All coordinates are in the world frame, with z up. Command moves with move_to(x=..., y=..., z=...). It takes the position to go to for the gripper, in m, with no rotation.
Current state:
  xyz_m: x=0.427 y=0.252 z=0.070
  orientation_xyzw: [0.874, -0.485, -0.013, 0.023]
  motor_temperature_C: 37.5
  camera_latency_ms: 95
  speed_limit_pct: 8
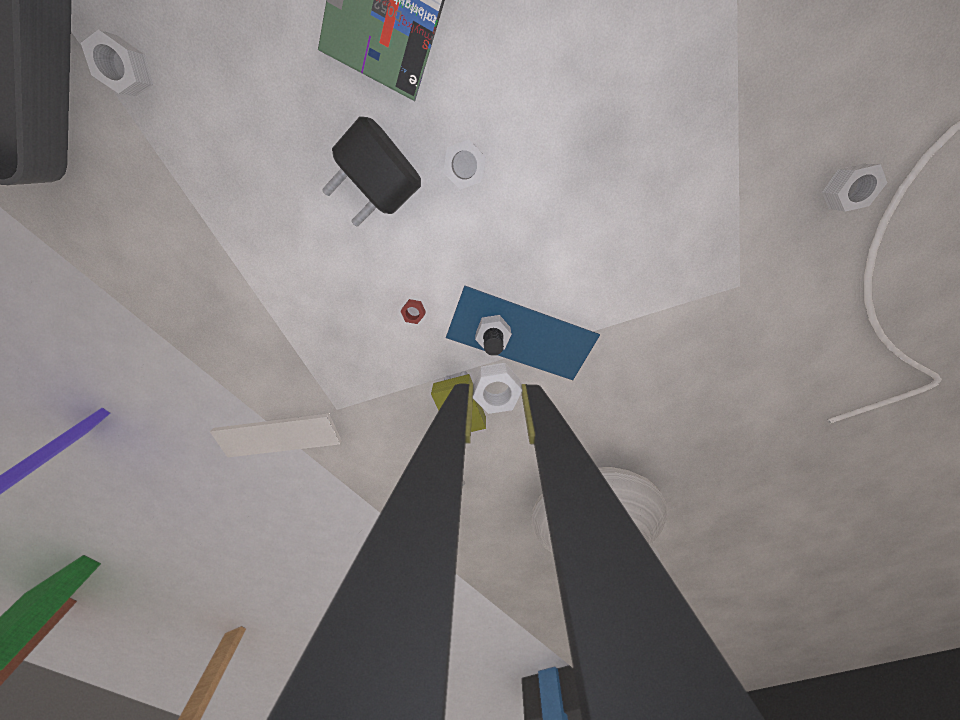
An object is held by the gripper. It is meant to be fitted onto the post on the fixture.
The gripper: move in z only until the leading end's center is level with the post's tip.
move_to(x=0.427, y=0.252, z=0.026)
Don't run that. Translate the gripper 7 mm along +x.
move_to(x=0.434, y=0.252, z=0.070)
